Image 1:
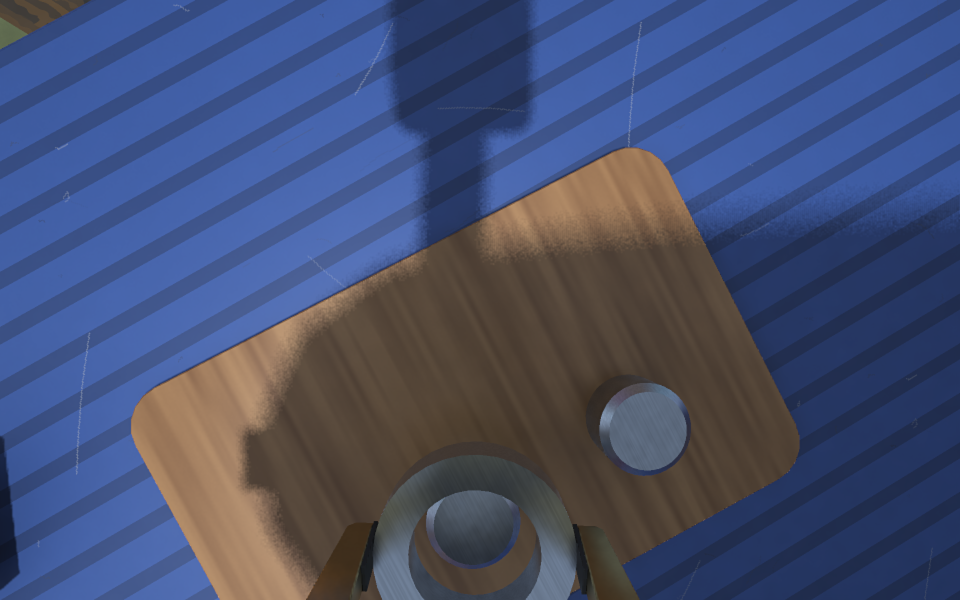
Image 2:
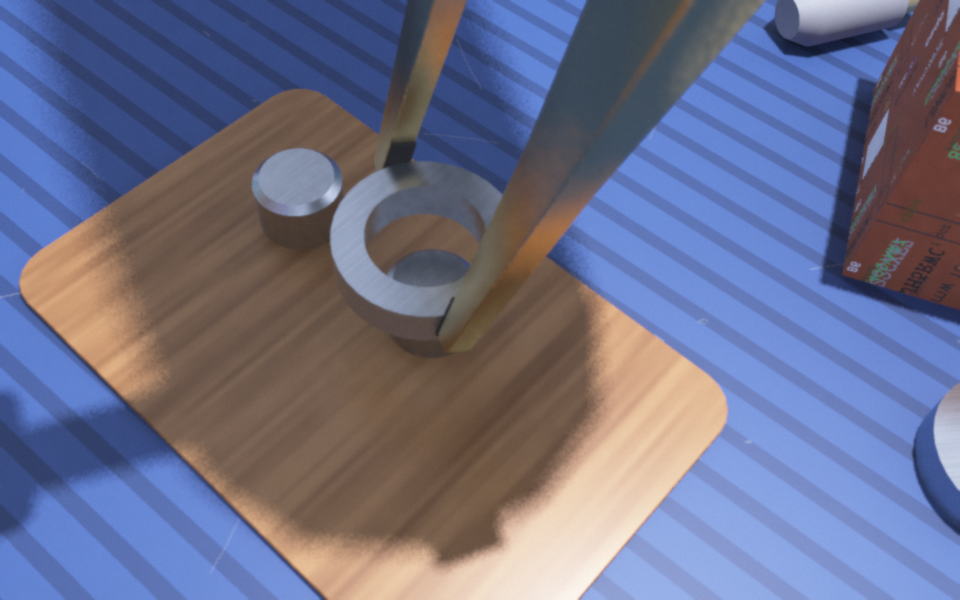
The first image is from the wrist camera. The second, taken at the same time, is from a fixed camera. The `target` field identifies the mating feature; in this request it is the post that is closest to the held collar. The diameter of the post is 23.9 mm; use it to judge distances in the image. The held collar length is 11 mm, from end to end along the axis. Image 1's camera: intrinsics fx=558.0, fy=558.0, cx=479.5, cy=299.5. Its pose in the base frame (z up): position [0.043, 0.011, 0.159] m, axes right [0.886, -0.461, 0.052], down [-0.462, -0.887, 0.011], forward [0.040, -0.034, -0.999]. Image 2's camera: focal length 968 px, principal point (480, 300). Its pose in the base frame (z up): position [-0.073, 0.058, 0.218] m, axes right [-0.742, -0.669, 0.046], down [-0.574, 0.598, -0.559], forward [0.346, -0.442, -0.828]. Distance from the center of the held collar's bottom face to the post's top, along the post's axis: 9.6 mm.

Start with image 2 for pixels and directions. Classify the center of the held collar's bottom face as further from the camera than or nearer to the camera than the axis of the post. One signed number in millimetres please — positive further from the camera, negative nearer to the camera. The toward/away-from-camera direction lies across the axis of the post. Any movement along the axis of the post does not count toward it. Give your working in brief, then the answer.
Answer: Image 2: leading end at (424, 261), post at (432, 282)
Image 1: leading end at (475, 534), post at (473, 525)
Let g be the gap along the axis, d the offset away from image 2's camera, and s the offset to the right in image 2
s ≈ -1.8 mm
In image 2 it looks 5.0 mm out along the axis: 0.57 g + 0.82 d + 0.01 s = 5.0
In image 1 it looks 0.1 mm across the axis (right is positive): 0.91 d - 0.42 s = 0.1
Solving: g = 9.8 mm, d = -0.7 mm
Final answer: -0.7
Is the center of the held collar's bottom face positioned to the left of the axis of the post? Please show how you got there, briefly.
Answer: Leading end at (424, 261), post at (432, 282)
Gap along the axis ≈ 9.6 mm
Pushed straight on, it lands at (424, 284)
Its miss has a component of 7.3 px to the left
Scale that way ≈ 4.04 px/mm
Offset = 7.3 / 4.04 = 1.8 mm
Final answer: Yes
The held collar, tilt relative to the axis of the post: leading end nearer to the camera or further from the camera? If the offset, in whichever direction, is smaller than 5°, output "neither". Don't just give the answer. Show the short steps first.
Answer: Leading end at (424, 261)
10 mm back along its center line: (425, 237)
If it were straight, that would be at (424, 236)
The difference has a component of 1.6 px nearer to the camera
At about 3.44 px/mm, that's 1.6 / 3.44 = 0.5 mm
Its rear end leans asin(0.5 / 10) = 3° that way, so its leading end points further from the camera
Final answer: neither
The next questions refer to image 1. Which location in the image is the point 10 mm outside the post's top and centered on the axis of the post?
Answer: (475, 543)
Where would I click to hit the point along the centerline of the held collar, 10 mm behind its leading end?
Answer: (474, 554)
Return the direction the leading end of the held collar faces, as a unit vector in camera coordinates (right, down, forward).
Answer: [0.00, -0.01, 1.00]
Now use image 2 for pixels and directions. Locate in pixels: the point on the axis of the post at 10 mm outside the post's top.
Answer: (432, 258)
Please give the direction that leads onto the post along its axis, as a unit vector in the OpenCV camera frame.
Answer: [-0.05, 0.56, 0.83]
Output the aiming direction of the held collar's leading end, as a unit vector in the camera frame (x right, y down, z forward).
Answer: [-0.06, 0.52, 0.85]
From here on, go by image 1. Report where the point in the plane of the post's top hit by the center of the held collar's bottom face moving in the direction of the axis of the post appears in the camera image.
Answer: (473, 517)
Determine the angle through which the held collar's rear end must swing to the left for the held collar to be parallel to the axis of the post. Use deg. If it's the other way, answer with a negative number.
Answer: -3
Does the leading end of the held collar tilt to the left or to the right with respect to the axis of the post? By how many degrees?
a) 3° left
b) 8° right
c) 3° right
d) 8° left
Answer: c
